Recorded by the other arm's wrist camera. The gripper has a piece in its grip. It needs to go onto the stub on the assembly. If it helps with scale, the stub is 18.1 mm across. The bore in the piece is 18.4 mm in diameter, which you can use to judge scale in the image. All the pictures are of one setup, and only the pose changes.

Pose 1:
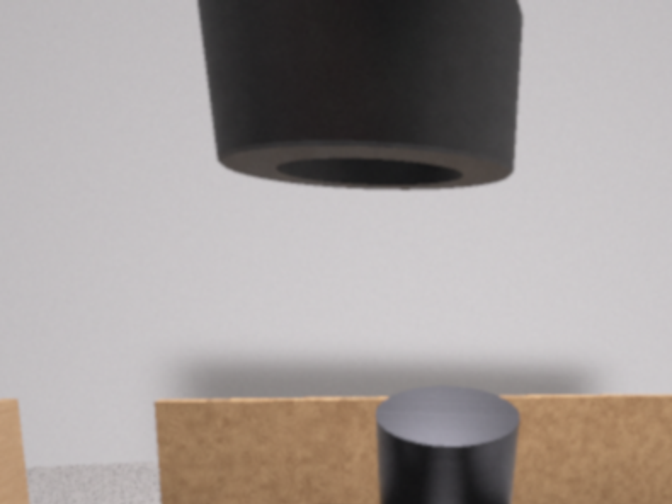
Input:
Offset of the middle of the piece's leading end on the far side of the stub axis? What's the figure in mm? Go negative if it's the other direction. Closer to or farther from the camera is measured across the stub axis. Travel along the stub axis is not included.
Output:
-1
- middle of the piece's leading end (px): [372, 174]

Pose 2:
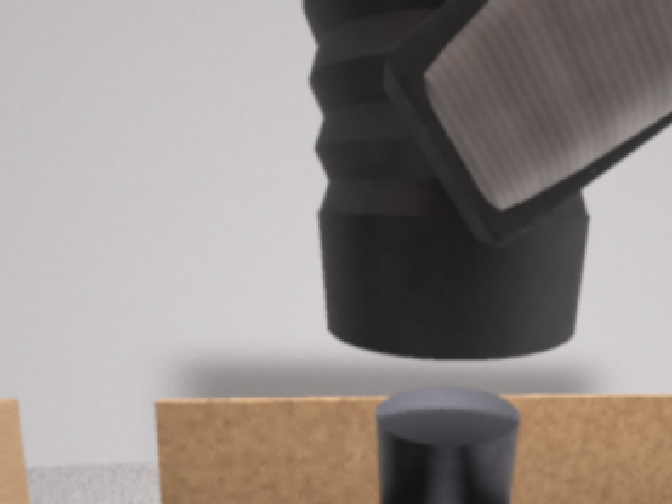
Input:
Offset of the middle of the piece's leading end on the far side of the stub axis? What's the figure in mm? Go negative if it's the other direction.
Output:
0
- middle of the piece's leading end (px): [450, 324]
